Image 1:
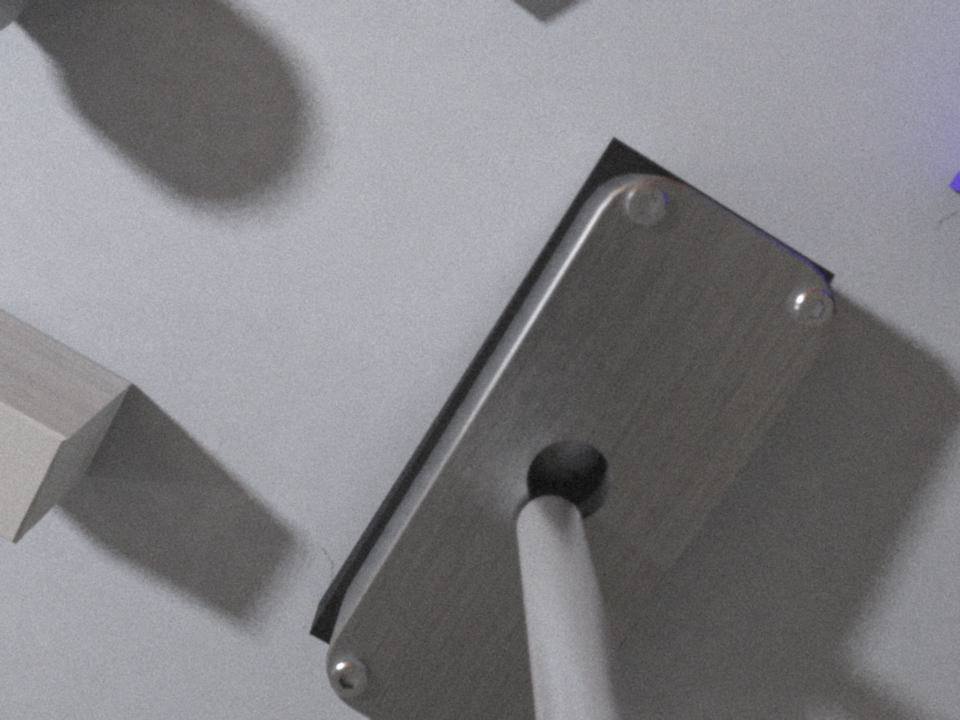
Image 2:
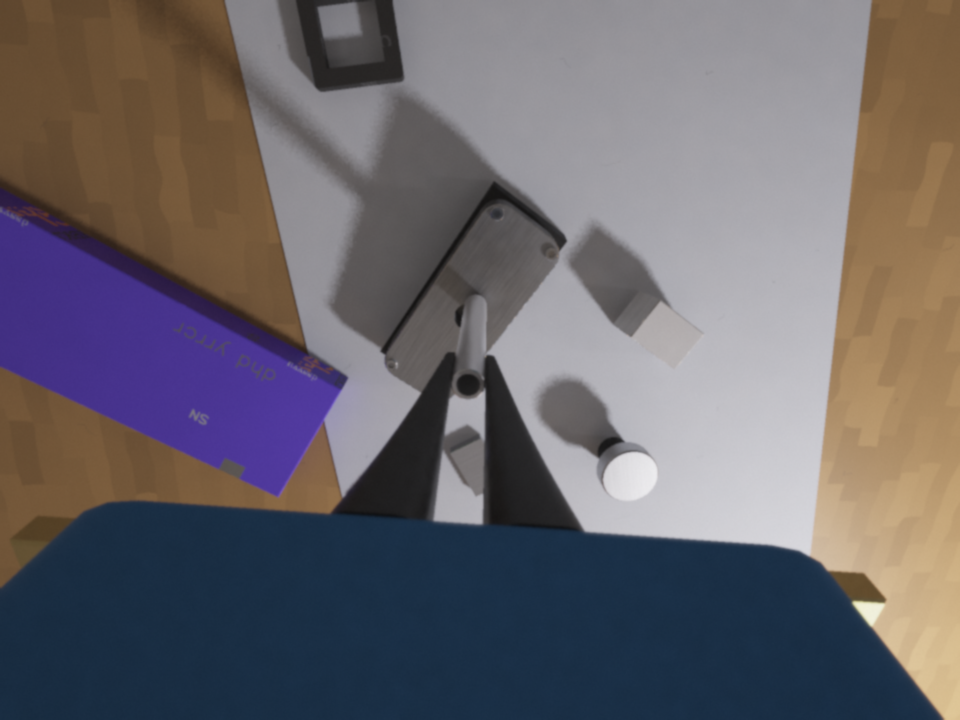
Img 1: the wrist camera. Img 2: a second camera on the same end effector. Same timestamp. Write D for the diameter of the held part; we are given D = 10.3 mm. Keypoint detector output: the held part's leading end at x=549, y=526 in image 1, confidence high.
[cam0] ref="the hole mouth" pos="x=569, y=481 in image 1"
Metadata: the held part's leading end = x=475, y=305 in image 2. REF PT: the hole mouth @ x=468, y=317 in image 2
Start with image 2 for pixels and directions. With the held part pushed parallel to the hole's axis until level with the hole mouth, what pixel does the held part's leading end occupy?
x=475, y=304
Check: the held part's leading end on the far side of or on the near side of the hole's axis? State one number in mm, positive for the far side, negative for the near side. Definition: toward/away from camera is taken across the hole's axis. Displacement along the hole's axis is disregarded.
-6.9
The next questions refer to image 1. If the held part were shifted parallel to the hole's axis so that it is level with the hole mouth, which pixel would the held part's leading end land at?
x=548, y=522
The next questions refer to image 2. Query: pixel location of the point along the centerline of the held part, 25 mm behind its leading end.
x=474, y=320
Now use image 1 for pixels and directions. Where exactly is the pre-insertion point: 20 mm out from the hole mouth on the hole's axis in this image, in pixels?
x=581, y=527
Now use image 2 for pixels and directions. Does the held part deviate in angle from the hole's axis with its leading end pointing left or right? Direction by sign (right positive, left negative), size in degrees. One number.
0
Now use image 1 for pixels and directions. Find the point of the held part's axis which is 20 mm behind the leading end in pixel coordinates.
x=560, y=584
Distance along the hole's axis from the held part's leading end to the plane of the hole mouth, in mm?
1.9 mm
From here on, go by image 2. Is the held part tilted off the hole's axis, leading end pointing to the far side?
Yes
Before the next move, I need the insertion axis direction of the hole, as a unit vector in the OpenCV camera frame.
[0.02, -0.41, 0.91]
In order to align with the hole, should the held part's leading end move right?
No
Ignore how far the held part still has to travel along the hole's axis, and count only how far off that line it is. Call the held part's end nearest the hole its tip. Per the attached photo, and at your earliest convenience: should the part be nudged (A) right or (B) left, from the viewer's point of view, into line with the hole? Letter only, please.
B
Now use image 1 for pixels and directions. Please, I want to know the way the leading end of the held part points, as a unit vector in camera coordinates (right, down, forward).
[-0.01, -0.25, 0.97]
